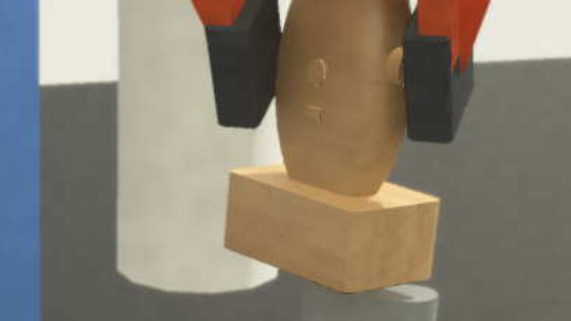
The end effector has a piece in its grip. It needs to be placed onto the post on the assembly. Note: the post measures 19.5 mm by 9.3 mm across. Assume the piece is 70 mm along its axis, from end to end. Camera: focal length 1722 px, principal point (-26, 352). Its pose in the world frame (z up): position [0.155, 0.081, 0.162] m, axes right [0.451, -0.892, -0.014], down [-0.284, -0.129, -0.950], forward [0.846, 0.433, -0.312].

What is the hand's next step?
Swing the piece's back end 3° left, pivoting on its lower end. Turn it 32° counterclockwise, as seen from its back end. Move the piece 6.9 mm right and 1.8 mm closer to the camera. Then push it straight on.
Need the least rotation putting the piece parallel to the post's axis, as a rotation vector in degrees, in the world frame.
[-3, 0, 0]
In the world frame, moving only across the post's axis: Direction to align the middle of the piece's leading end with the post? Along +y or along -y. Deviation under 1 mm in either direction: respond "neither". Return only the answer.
-y
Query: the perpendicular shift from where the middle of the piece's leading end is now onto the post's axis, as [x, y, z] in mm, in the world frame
[-0.1, -7.2, 0.0]
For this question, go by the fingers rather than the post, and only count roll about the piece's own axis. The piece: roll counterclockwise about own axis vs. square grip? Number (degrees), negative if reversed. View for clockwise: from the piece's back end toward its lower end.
-32
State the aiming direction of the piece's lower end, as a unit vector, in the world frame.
[0.00, 0.05, -1.00]
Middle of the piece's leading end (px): (323, 262)
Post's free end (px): (370, 289)
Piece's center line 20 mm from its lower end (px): (337, 129)
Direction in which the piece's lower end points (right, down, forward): [-0.03, 0.94, 0.33]
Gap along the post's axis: 3.2 mm
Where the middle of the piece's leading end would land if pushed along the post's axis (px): (322, 283)
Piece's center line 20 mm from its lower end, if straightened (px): (330, 129)
